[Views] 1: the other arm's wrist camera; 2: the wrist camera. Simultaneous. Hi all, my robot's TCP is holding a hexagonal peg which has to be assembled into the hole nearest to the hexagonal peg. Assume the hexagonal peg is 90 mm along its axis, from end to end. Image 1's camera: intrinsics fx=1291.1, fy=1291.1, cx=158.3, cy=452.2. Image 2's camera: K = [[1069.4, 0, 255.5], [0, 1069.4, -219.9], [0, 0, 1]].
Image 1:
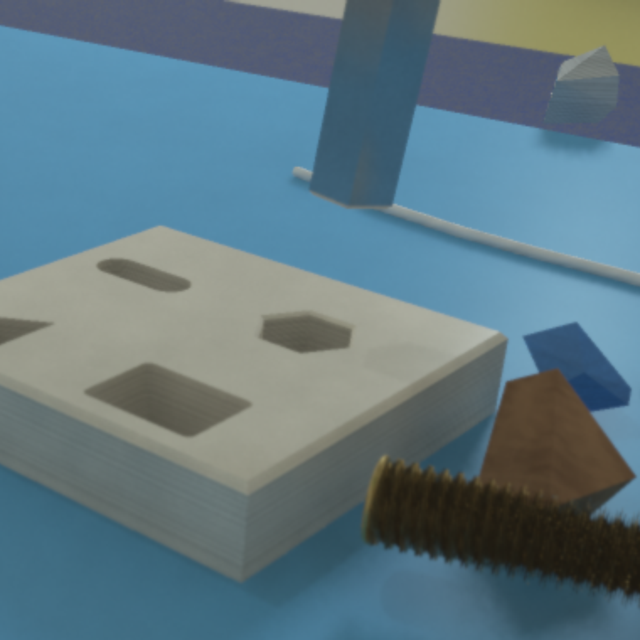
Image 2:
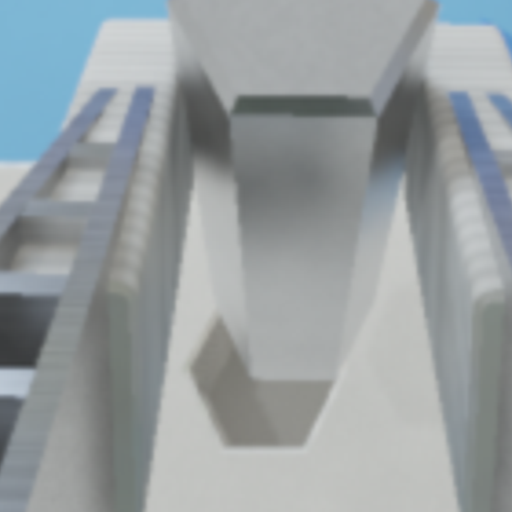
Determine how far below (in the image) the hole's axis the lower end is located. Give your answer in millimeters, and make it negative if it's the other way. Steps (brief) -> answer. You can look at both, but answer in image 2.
Lower end at [293, 304], hole at [263, 368]
Gap along the axis ≈ 38.8 mm
Pushed straight in, it lands at [315, 366]
Its miss has a component of 1.0 px up in the image
Scale that way ≈ 6.38 px/mm
Offset = 1.0 / 6.38 = 0.2 mm
=> -0.2
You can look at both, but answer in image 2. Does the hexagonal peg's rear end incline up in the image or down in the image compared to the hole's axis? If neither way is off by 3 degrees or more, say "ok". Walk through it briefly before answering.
Lower end at [293, 304]
50 mm back along its center line: [297, 174]
If it were straight, that would be at [250, 182]
The difference has a component of 6.0 px up in the image
At about 8.92 px/mm, that's 6.0 / 8.92 = 0.7 mm
Its rear end leans asin(0.7 / 50) = 1° that way, so its lower end points down in the image
=> ok
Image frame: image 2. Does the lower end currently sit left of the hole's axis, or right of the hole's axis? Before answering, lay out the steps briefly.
Lower end at [293, 304], hole at [263, 368]
Gap along the axis ≈ 38.8 mm
Pushed straight in, it lands at [315, 366]
Its miss has a component of 51.3 px right
Scale that way ≈ 5.69 px/mm
Offset = 51.3 / 5.69 = 9.0 mm
=> right
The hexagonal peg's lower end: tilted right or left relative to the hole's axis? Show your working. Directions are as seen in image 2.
Lower end at [293, 304]
50 mm back along its center line: [297, 174]
If it were straight, that would be at [250, 182]
The difference has a component of 47.4 px right
At about 8.86 px/mm, that's 47.4 / 8.86 = 5.3 mm
Its rear end leans asin(5.3 / 50) = 6° that way, so its lower end points left
=> left
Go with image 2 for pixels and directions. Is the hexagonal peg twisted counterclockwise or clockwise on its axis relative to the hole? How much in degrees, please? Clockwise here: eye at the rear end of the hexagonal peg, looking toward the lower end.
0 degrees
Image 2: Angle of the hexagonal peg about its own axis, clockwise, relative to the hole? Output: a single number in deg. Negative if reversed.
0
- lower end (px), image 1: [351, 194]
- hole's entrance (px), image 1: [305, 330]
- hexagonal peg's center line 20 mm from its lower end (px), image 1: [368, 114]
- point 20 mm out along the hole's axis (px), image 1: [312, 258]
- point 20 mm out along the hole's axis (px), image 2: [249, 339]
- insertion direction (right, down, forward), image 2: [0.12, 0.65, 0.75]
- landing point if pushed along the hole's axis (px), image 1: [335, 340]
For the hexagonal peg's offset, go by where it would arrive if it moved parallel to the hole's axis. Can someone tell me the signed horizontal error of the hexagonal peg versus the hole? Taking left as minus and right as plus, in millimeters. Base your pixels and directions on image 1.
+7.8 mm
